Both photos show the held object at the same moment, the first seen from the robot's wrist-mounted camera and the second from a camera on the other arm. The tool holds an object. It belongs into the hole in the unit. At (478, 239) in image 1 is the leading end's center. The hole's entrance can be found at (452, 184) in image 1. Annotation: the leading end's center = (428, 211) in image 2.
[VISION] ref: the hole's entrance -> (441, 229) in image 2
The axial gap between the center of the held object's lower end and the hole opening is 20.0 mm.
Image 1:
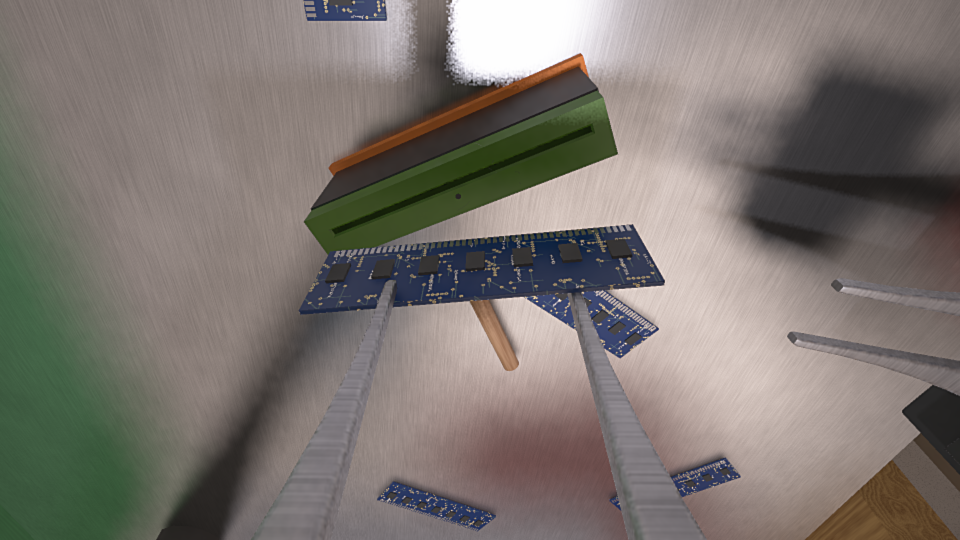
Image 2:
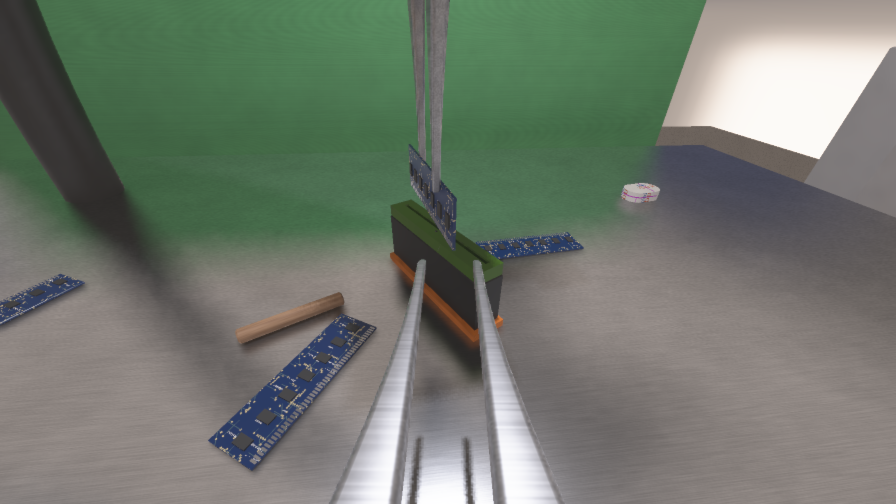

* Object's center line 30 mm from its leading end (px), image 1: (476, 296)
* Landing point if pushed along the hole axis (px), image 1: (478, 211)

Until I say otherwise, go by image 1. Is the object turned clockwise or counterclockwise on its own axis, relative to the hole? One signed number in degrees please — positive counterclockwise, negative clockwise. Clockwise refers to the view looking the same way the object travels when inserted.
-17

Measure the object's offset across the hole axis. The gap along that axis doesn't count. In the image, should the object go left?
Yes
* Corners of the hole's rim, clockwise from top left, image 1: (335, 228), (585, 128), (586, 134), (338, 233)

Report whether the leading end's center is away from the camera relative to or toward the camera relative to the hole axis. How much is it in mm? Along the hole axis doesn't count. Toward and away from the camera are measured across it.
Away, 9.5 mm

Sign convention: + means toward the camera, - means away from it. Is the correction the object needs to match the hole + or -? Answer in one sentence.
The correction is +.
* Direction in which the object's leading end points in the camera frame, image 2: [-0.01, 0.83, 0.55]
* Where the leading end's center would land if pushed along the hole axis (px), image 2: (429, 237)
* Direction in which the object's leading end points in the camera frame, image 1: [0.01, -0.57, 0.82]
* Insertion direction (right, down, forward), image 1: [0.01, -0.57, 0.82]
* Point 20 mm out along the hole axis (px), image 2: (441, 204)

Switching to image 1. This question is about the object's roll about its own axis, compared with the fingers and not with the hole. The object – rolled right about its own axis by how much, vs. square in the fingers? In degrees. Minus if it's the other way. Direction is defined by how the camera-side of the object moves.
-6
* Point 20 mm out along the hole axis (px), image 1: (448, 211)

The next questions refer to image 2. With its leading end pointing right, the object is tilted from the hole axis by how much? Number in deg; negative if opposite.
0
